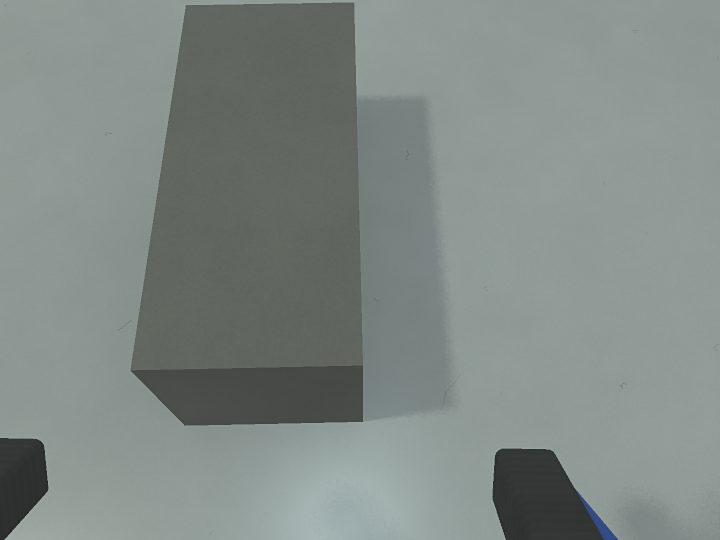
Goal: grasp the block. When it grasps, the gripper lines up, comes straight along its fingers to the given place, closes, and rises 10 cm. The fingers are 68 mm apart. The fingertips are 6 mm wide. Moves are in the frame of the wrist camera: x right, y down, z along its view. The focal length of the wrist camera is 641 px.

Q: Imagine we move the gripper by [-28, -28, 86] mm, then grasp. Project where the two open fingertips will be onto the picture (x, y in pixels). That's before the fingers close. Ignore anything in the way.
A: [95, 277] and [332, 281]

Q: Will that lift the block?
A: No.
